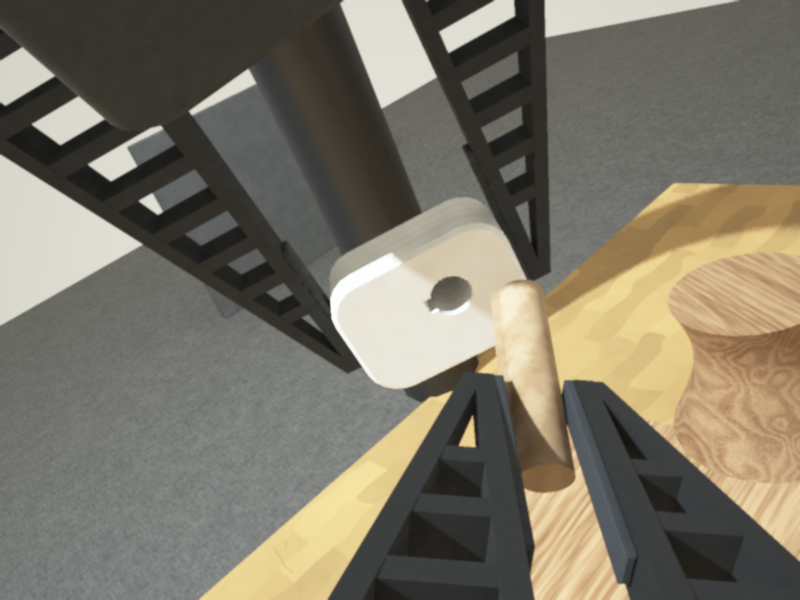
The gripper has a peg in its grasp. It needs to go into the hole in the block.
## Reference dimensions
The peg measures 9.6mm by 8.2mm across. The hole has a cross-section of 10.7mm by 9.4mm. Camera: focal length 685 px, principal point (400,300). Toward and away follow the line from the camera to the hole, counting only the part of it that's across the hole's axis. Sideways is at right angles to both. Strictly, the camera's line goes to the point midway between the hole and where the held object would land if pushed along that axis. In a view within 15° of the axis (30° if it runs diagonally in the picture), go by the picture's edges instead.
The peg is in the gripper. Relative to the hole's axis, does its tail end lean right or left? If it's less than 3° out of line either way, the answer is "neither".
Left
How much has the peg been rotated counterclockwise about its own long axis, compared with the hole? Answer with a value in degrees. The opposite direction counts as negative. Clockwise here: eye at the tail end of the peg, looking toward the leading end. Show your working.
Across its leading end, its midline runs from (494,296) to (546,294)
Matched to the hole, that would run from (496,303) to (545,287)
So it's rolled about 21° clockwise
So: -21
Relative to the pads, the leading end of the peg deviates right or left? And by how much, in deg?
3° left
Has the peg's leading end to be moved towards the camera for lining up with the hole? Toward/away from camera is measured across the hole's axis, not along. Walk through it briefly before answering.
Leading end at (520,295), hole at (451,295)
Gap along the axis ≈ 24.3 mm
Pushed straight in, it lands at (488,239)
Its miss has a component of 34.3 px towards the camera
Scale that way ≈ 3.96 px/mm
Offset = 34.3 / 3.96 = 8.7 mm
So: No
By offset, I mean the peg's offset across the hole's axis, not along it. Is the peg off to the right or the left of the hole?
It's off to the right.
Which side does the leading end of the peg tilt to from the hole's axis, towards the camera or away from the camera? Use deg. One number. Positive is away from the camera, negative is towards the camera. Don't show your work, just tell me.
-11
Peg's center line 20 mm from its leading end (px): (533,382)
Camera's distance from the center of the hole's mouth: 15.3 cm
